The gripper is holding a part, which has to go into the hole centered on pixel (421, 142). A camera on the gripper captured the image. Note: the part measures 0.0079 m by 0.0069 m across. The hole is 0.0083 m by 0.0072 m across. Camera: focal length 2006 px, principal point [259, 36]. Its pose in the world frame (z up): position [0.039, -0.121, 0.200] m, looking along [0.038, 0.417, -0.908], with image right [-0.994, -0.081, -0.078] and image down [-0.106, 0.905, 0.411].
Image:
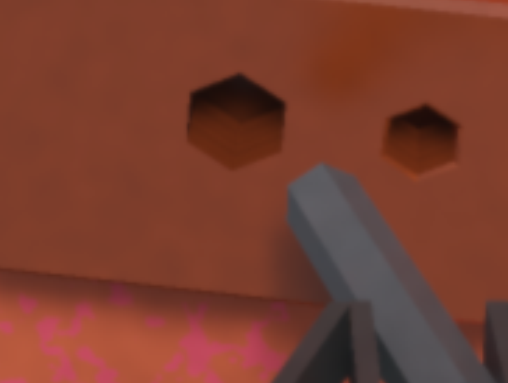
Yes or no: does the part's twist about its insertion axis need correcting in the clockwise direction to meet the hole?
Yes
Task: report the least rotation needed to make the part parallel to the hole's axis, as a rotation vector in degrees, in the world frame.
[0, 21, 0]
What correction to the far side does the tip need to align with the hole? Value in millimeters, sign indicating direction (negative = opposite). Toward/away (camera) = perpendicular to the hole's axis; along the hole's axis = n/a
+1
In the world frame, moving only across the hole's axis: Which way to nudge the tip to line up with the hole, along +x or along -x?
-x
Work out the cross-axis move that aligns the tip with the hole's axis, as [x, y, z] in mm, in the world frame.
[-9.8, 0.0, 0.0]
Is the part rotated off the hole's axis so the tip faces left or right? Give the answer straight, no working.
Left
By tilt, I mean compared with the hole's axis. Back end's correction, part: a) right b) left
b
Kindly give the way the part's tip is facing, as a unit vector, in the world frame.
[0.36, 0.01, -0.93]
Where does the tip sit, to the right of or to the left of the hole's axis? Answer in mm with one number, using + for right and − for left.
-10
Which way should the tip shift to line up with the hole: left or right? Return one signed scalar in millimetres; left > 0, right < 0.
-10
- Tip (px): [320, 198]
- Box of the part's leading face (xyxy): [286, 164, 354, 231]
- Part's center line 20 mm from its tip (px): [390, 307]
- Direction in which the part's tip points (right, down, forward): [-0.28, -0.41, 0.86]
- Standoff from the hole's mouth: 14 mm
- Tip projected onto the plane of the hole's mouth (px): [327, 132]
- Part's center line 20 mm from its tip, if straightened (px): [309, 308]
